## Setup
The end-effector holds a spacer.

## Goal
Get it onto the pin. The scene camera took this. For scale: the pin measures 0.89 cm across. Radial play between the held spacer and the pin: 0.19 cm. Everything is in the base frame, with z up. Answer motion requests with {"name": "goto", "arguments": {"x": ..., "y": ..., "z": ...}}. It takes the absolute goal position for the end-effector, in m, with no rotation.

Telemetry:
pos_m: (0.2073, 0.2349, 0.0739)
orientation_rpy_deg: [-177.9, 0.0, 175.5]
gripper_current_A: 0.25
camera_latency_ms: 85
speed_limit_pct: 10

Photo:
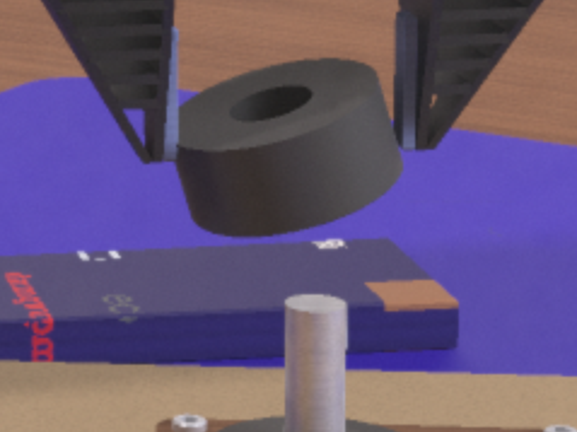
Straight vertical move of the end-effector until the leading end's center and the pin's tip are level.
{"name": "goto", "arguments": {"x": 0.2073, "y": 0.2349, "z": 0.0584}}
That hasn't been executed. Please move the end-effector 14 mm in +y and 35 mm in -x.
{"name": "goto", "arguments": {"x": 0.1723, "y": 0.2489, "z": 0.0739}}
